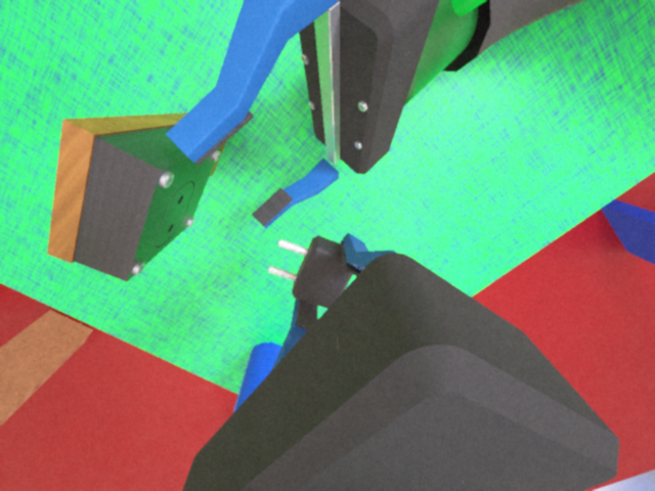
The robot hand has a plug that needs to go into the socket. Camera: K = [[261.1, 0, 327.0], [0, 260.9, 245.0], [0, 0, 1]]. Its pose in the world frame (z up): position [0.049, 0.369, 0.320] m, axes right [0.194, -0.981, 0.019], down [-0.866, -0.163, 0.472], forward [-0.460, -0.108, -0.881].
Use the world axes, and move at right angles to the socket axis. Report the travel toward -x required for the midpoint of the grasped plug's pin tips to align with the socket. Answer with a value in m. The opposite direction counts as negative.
0.0046
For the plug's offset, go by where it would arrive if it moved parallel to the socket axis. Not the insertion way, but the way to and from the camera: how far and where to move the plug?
5.1 mm farther from the camera
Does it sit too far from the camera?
No.
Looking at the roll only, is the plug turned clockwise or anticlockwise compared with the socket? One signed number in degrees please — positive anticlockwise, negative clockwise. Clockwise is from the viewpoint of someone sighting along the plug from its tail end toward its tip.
0.0
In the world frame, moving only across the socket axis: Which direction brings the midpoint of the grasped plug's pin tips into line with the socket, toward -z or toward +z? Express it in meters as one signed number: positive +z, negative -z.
-0.0029
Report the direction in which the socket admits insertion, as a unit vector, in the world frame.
[0.34, 0.94, 0.00]
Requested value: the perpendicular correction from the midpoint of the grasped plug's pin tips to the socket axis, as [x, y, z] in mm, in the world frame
[-4.6, 1.7, -2.9]
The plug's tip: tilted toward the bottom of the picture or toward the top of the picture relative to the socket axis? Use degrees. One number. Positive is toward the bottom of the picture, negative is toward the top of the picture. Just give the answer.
6.4
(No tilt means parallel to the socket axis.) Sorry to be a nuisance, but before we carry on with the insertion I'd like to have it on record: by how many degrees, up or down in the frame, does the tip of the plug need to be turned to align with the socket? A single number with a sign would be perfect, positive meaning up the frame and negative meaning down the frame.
+6.4°
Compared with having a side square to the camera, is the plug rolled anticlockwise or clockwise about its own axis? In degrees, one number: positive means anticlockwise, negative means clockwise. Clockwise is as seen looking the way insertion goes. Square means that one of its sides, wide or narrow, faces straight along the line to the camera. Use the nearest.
31.9
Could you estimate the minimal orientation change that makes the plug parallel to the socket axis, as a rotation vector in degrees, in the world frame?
[1, 0, -8]
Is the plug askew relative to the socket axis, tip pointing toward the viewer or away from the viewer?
Away
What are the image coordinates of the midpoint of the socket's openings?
(175, 214)
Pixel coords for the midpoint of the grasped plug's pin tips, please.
(273, 255)
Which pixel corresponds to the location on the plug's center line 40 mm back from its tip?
(337, 277)
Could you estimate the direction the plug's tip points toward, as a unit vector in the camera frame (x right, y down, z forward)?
[-0.92, -0.34, -0.19]
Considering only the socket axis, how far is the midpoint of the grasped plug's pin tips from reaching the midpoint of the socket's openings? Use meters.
0.0561 m
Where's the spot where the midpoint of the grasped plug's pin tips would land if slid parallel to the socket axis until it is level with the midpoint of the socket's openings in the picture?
(175, 208)
